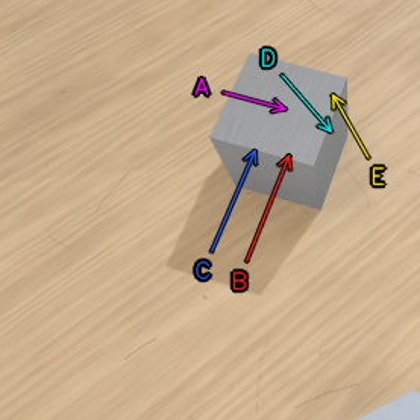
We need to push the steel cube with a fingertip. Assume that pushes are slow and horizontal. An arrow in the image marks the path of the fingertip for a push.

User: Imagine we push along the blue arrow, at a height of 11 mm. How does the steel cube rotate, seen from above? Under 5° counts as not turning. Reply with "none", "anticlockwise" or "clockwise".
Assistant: clockwise

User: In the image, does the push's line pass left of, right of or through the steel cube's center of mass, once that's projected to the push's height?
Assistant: Left of it

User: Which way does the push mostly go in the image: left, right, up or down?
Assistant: up
